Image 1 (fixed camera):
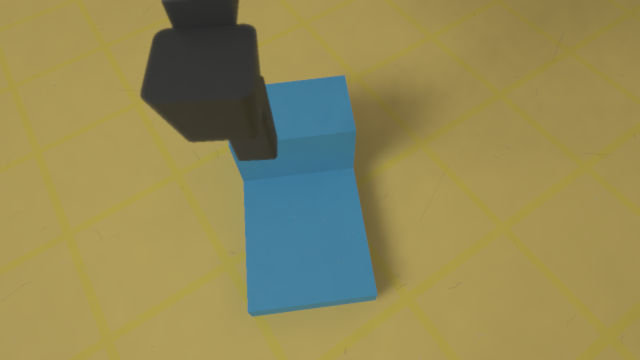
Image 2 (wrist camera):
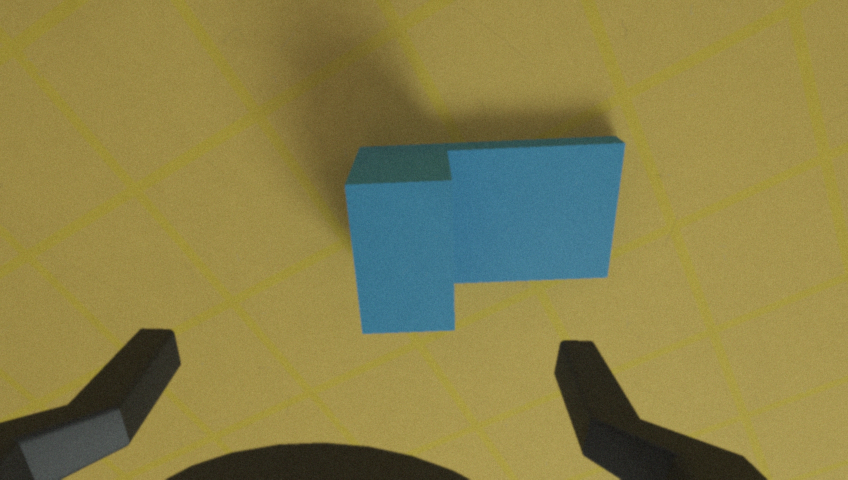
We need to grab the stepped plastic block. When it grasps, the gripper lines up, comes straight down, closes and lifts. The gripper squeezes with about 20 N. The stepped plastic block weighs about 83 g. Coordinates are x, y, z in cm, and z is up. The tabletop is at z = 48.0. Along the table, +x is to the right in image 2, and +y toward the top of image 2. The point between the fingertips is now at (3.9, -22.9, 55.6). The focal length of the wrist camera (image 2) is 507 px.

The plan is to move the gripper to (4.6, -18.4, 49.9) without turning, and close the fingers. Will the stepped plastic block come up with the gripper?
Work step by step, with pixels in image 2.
Open fingertips: (248, 112) and (552, 123)
Their height above the table: 1.9 cm
Way in: clear.
Between the pads: nothing. They close 0.7 cm to the side of it.
Answer: No

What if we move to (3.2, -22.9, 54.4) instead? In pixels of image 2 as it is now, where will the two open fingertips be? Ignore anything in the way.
(169, 320) and (519, 330)

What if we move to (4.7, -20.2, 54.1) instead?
(210, 223) and (583, 235)
